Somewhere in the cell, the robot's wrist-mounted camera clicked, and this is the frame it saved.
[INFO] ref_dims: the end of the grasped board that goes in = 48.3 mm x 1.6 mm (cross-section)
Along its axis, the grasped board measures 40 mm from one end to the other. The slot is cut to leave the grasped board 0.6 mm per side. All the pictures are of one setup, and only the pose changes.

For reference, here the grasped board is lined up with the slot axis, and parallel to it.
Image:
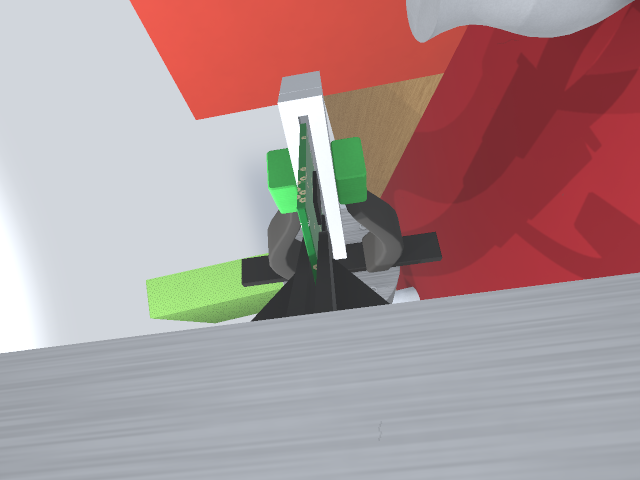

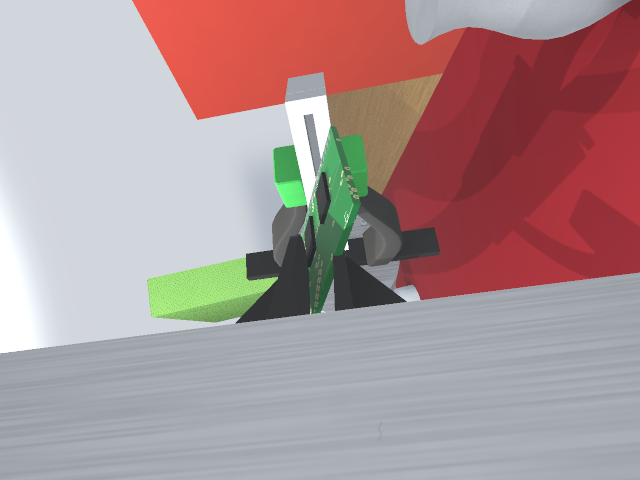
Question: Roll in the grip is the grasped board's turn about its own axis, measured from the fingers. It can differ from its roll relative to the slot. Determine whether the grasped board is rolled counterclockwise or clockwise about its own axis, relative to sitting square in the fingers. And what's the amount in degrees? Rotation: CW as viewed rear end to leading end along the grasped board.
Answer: Clockwise, 23 degrees

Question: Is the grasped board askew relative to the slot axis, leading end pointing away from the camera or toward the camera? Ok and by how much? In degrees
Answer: Away, 2 degrees

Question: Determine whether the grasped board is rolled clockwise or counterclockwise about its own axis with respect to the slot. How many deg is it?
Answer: Clockwise, 24 degrees

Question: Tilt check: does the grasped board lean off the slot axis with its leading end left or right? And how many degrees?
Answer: Left, 3 degrees

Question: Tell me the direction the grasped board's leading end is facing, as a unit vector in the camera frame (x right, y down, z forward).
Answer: [-0.08, -0.61, 0.79]

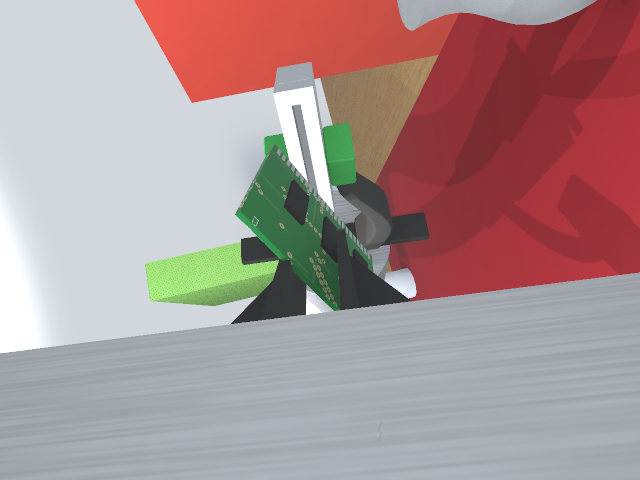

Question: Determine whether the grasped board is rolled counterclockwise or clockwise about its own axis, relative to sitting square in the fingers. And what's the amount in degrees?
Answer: Counterclockwise, 29 degrees

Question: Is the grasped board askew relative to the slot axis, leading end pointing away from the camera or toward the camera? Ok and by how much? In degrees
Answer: Away, 9 degrees

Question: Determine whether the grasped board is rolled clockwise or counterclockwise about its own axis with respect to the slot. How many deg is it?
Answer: Counterclockwise, 30 degrees

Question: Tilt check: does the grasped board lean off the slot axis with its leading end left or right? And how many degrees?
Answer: Right, 5 degrees

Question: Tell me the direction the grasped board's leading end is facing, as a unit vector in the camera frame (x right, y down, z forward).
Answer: [0.06, -0.55, 0.84]

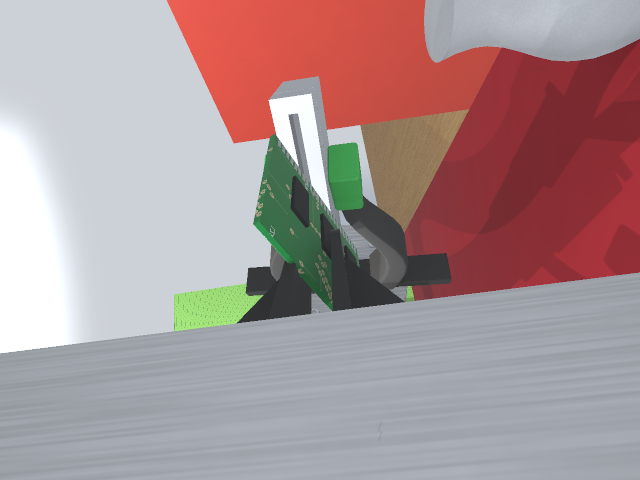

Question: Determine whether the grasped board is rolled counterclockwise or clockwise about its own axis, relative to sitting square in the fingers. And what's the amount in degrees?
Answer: Counterclockwise, 21 degrees

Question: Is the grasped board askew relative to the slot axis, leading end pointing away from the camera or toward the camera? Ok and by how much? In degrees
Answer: Toward, 3 degrees

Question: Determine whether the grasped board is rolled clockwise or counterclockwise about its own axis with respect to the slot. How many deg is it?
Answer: Counterclockwise, 21 degrees

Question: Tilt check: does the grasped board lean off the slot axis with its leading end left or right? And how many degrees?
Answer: Left, 7 degrees

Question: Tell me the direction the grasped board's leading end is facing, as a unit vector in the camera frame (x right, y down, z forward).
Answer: [-0.03, -0.63, 0.77]

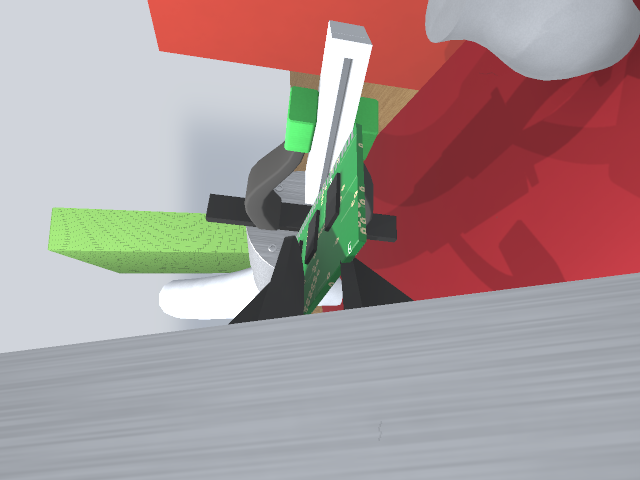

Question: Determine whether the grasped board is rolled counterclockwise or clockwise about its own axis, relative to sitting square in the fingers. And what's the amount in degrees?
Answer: Clockwise, 31 degrees

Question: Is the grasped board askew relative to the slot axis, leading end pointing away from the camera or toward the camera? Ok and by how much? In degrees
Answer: Toward, 6 degrees

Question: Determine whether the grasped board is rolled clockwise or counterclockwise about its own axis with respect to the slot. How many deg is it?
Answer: Clockwise, 13 degrees

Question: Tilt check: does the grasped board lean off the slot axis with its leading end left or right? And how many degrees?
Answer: Right, 5 degrees

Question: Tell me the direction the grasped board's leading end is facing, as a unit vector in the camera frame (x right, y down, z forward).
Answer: [0.06, -0.74, 0.67]

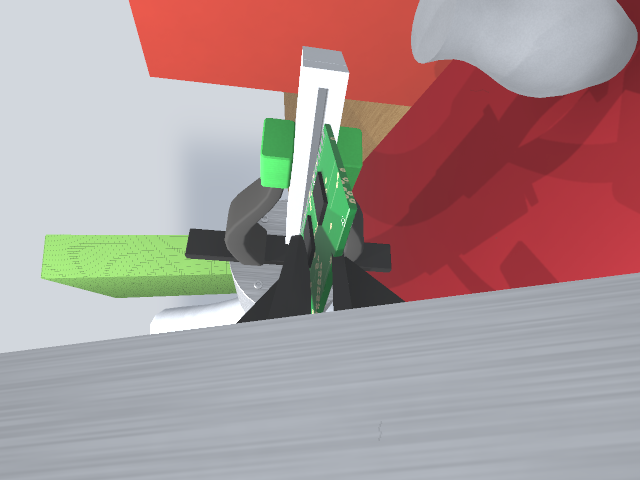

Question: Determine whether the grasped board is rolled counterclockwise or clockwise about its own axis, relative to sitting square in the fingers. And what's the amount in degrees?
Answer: Clockwise, 21 degrees

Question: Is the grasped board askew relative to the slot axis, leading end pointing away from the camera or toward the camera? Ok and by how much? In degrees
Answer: 0 degrees

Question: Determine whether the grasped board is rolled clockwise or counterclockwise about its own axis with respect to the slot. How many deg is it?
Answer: Clockwise, 4 degrees

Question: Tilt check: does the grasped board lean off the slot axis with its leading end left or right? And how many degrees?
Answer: Left, 4 degrees

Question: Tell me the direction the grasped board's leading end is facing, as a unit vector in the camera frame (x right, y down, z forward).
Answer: [-0.10, -0.63, 0.77]

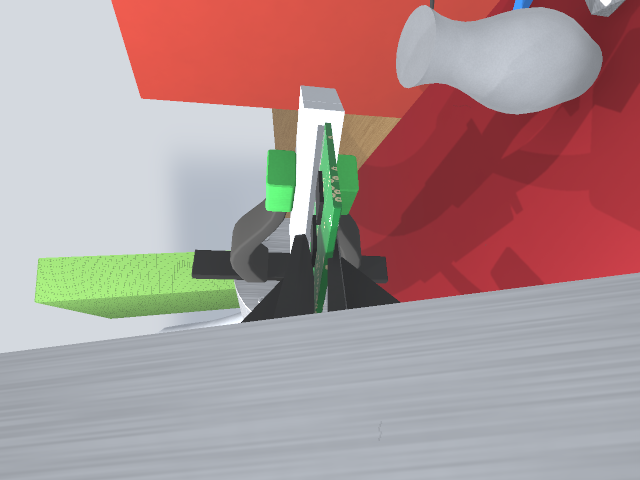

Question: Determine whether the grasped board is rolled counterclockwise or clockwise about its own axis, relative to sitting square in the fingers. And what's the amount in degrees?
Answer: Clockwise, 16 degrees

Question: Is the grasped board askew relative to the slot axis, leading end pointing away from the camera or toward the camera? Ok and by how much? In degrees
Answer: Toward, 1 degree

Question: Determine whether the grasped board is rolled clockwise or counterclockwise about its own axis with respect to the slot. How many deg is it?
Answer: 0 degrees

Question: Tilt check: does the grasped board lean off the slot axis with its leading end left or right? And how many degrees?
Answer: Right, 3 degrees

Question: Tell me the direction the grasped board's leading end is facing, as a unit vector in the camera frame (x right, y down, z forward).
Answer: [-0.03, -0.63, 0.77]

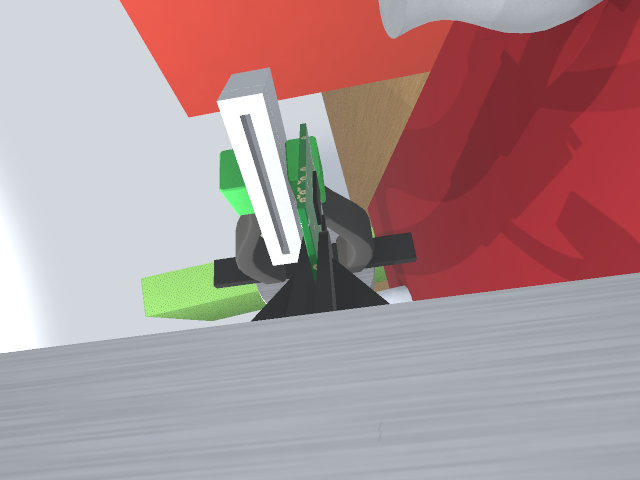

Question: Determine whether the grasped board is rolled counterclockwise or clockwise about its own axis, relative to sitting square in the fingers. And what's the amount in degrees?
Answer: 0 degrees

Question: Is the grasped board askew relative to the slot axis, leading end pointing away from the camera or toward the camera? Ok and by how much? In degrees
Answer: 0 degrees

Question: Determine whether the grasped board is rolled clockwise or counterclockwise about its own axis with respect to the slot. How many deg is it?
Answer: 0 degrees

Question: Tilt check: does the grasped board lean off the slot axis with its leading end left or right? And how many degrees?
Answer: 0 degrees

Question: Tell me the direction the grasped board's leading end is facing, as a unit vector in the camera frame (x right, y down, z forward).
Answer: [-0.03, -0.63, 0.77]
